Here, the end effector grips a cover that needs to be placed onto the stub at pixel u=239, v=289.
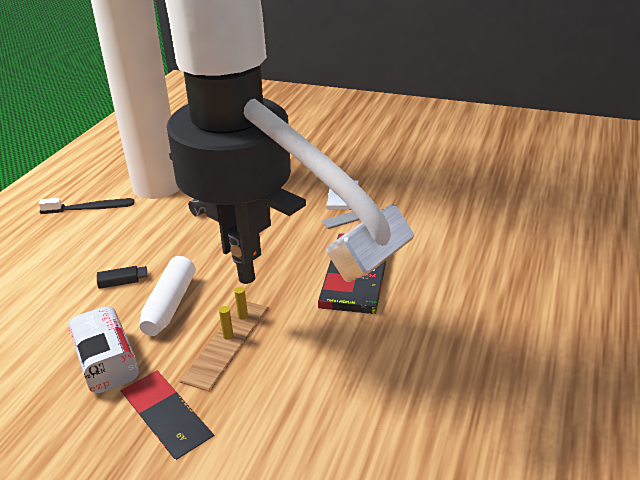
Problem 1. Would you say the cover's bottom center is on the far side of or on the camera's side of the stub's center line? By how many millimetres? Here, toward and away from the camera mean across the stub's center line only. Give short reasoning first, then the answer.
Bottom at [247, 279], stub at [239, 289]
Gap along the axis ≈ 19.1 mm
Pushed straight on, it lands at [249, 296]
Its miss has a component of 8.3 px towards the camera
Scale that way ≈ 0.75 px/mm
Offset = 8.3 / 0.75 = 11.1 mm
Answer: 11.1 mm to the camera's side
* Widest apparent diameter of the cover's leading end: 17 px
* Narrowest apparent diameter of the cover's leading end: 10 px
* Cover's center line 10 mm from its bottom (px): [245, 269]
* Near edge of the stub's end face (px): [239, 293]
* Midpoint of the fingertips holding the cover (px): [242, 254]
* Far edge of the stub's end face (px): [239, 286]
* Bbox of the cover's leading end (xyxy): [238, 274, 255, 284]
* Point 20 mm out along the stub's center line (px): [236, 271]
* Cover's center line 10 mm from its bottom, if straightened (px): [245, 269]
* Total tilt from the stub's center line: 2°
